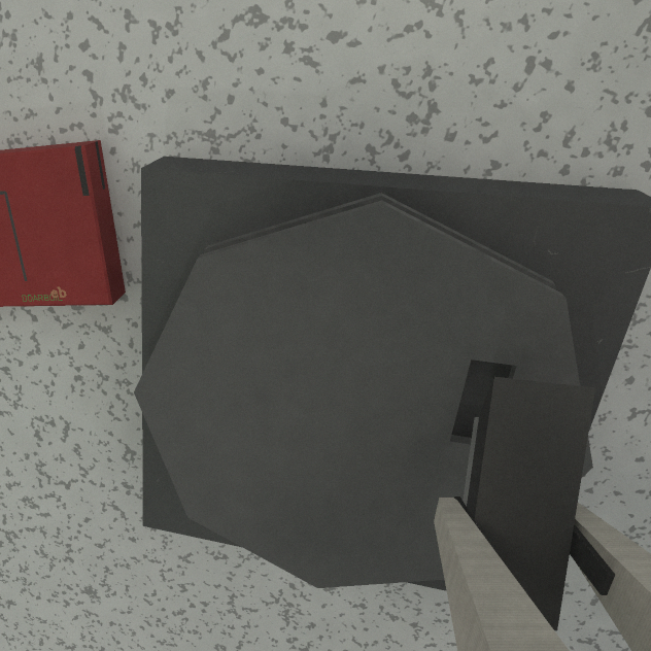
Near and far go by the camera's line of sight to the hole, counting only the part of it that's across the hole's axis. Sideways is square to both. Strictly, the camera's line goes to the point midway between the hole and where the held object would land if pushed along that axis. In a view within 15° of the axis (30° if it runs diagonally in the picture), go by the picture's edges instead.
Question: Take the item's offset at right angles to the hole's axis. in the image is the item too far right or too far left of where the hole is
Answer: too far left

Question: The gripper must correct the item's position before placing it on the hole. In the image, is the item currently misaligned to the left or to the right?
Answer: To the left

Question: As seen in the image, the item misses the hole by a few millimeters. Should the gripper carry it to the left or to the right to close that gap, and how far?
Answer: To the right, 3 mm

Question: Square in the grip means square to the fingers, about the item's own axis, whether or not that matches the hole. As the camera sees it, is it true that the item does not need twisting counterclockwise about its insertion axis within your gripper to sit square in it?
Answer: No

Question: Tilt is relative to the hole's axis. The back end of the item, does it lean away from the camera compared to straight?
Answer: No

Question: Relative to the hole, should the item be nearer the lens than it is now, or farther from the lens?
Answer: Nearer

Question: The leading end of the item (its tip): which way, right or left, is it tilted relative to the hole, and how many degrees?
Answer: Left, 9.2°

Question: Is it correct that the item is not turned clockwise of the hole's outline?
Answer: Yes
